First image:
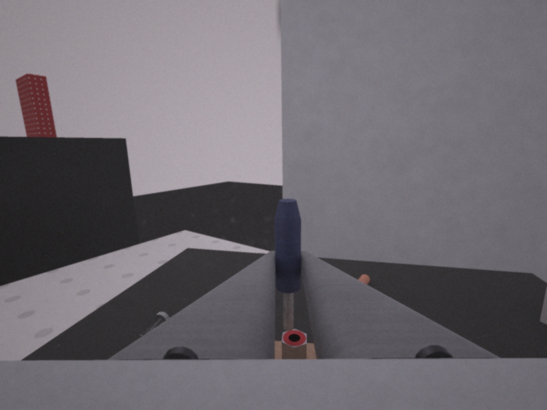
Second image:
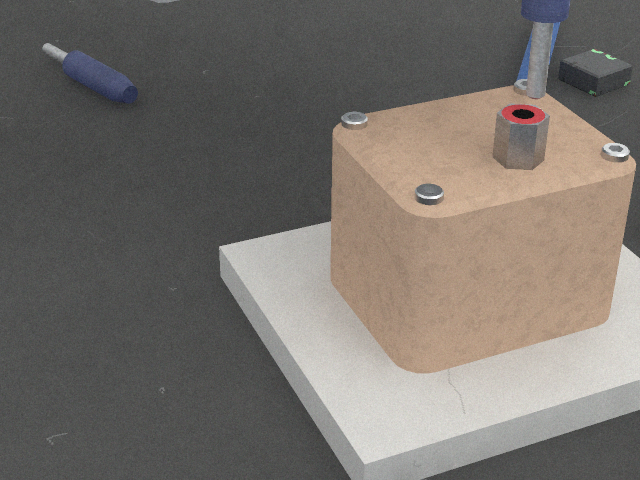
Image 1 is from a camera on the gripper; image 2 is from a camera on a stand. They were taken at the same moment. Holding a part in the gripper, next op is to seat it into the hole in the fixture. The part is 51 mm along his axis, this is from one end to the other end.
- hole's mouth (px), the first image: (294, 337)
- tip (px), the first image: (288, 328)
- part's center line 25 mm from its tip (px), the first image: (288, 269)
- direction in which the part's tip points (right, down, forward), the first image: [0.02, 0.98, 0.22]
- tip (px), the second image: (535, 96)
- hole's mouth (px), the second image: (523, 114)
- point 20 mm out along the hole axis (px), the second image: (533, 24)
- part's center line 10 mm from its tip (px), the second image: (540, 51)
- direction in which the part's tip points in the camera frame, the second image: [0.00, 0.84, 0.54]
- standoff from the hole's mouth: 3.7 mm
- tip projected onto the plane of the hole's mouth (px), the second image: (533, 112)
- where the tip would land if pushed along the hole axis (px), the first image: (288, 337)

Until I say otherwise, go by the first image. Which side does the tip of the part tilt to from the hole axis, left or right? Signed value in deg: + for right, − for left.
-0.1

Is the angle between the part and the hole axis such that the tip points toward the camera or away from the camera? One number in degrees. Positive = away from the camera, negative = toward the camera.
0.5

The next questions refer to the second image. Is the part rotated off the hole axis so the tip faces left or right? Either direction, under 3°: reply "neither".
neither

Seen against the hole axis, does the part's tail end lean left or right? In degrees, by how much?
0.4° left
